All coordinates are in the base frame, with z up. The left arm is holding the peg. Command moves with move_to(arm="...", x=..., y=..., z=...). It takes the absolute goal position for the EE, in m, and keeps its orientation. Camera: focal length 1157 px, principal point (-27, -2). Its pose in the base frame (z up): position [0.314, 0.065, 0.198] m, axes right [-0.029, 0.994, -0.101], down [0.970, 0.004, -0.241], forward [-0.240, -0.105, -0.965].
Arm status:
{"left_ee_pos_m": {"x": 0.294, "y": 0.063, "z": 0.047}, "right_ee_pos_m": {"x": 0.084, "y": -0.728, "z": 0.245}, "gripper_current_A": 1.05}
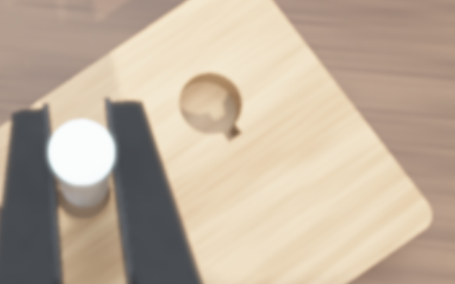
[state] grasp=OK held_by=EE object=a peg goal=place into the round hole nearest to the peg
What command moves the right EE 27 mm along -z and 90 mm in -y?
move_to(arm="right", x=0.084, y=-0.818, z=0.218)

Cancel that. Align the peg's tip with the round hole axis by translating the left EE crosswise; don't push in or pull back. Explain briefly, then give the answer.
Now at {"x": 0.294, "y": 0.063, "z": 0.047}
Move by {"x": 0.001, "y": 0.000, "z": 0.000}
x: 0.294 + 0.001 = 0.295
y: 0.063 + 0.000 = 0.063
z: 0.047 + 0.000 = 0.047
So: move_to(arm="left", x=0.295, y=0.063, z=0.047)
